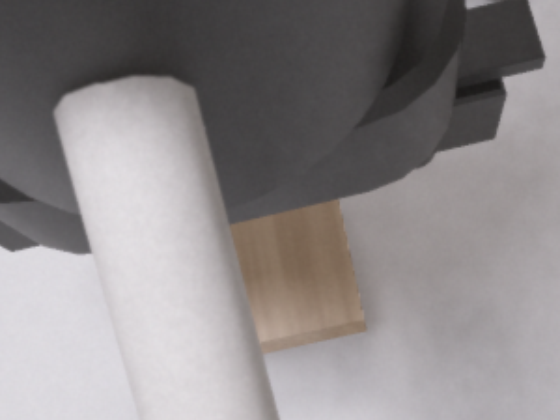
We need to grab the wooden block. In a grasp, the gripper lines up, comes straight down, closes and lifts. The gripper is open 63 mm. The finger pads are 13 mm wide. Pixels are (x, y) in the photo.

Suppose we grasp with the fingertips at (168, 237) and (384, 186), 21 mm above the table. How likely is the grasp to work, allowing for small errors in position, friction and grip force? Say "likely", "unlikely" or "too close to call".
too close to call
